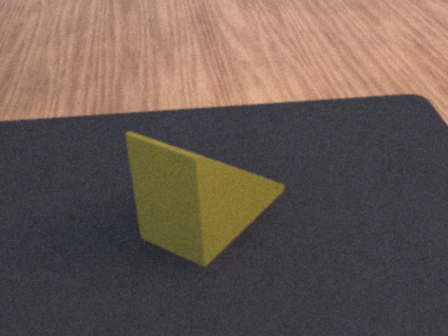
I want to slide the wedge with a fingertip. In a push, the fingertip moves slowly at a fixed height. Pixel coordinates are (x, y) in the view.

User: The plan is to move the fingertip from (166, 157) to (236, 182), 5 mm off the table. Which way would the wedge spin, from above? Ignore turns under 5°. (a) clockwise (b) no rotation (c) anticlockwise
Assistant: a
